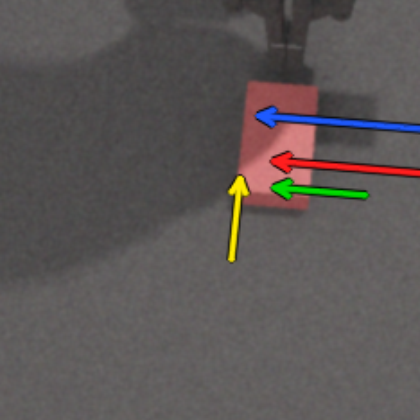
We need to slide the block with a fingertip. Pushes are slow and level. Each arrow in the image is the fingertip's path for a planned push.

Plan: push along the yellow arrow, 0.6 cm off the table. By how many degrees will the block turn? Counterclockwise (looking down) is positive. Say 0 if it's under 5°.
-12
